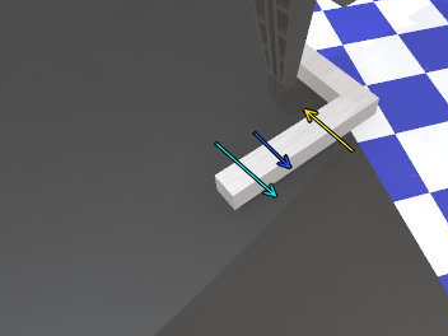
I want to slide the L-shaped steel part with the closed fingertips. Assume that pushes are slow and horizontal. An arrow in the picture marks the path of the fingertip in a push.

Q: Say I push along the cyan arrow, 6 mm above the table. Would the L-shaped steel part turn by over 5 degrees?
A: Yes
